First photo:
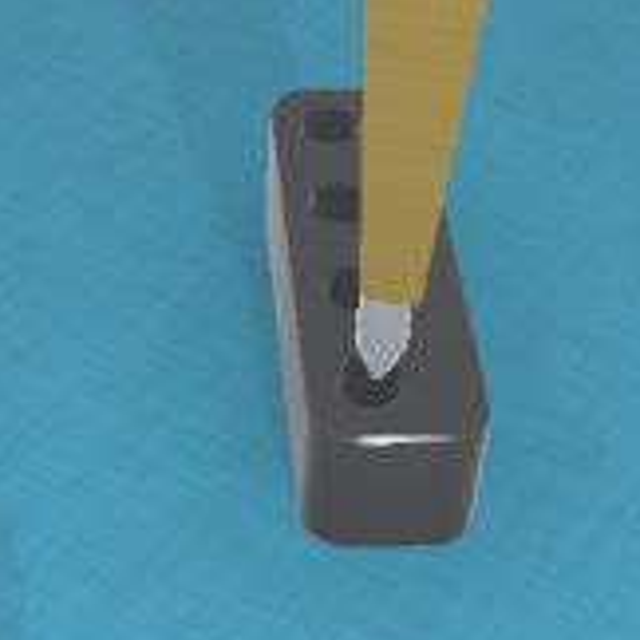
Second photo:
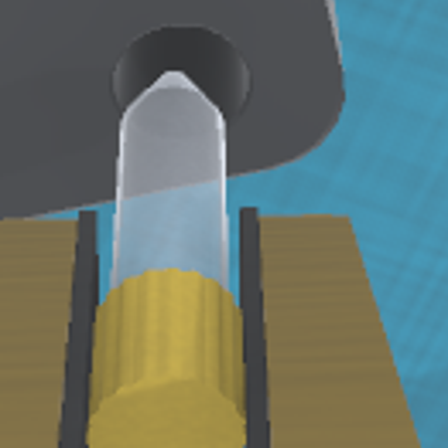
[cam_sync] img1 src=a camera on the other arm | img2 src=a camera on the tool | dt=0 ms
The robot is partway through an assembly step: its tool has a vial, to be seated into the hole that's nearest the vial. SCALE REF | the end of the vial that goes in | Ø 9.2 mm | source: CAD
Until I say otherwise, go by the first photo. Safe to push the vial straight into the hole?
Yes. It's lined up and straight, so slide it straight in.
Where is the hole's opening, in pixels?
(370, 381)
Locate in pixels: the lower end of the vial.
(377, 375)
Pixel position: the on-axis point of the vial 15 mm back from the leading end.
(384, 313)
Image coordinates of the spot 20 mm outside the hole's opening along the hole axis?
(380, 297)
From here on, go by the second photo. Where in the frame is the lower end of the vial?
(173, 81)
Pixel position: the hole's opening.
(181, 84)
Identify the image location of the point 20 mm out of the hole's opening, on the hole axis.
(179, 210)
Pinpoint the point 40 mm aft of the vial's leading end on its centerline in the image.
(168, 366)
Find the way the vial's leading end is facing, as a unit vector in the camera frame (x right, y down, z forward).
[-0.06, -0.44, 0.89]
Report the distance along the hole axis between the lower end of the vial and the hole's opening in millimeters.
1.0 mm
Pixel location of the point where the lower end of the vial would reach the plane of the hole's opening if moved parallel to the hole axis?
(173, 75)
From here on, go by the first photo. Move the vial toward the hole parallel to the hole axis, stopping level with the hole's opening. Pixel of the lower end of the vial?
(376, 379)
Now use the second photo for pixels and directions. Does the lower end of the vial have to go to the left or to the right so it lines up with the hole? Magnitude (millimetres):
Right, 0.7 mm
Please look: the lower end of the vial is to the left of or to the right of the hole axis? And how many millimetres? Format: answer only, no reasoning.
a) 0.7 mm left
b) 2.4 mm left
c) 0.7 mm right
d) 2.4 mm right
a
